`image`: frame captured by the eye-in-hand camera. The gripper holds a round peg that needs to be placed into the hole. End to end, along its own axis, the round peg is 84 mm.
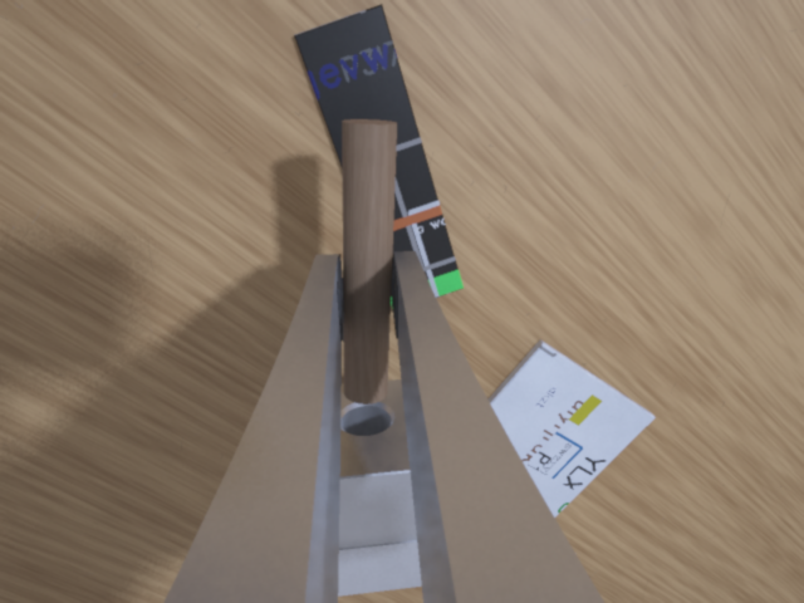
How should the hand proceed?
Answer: Swing the round peg's rear end 3° left, pivoting on its tip. Shift the round peg 1.1 mm farther from the camera. Then guide it straight in.
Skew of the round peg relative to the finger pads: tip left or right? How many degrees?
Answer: 3° left
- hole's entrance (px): [365, 417]
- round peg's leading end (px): [365, 391]
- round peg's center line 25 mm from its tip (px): [366, 323]
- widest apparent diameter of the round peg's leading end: 44 px
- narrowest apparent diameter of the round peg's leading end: 25 px
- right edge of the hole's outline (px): [391, 415]
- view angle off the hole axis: 54°
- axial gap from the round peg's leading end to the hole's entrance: 11.2 mm
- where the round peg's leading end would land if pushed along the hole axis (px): [367, 419]
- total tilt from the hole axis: 3°
